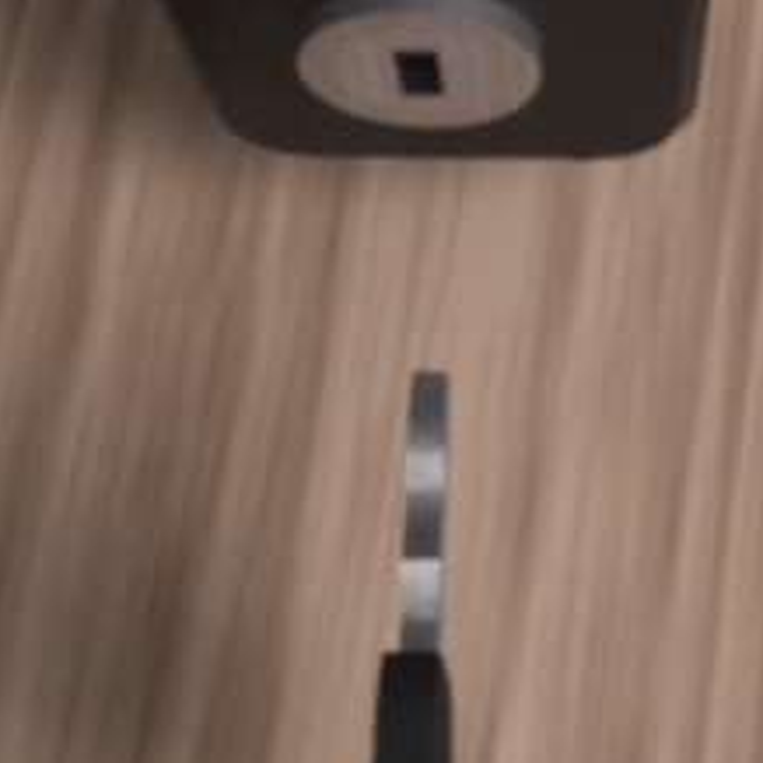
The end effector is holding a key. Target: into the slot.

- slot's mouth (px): (419, 73)
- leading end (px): (430, 376)
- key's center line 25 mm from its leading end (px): (417, 733)
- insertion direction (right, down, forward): [0.04, -0.96, 0.27]
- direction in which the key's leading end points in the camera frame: [0.02, -0.95, 0.32]
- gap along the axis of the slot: 22.3 mm
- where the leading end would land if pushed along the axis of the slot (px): (445, 89)
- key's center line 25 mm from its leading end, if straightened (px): (412, 735)
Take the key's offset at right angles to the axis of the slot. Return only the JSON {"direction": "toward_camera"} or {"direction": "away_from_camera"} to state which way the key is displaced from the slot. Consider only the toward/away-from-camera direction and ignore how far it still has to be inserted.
{"direction": "away_from_camera"}
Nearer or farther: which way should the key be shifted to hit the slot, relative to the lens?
Nearer
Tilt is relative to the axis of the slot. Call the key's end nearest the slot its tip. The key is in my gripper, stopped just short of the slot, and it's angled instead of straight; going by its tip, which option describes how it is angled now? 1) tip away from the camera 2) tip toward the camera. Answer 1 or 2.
1
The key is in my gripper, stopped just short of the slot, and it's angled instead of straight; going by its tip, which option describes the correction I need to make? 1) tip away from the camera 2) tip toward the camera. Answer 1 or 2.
2
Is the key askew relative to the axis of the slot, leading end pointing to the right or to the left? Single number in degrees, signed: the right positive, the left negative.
-0.8
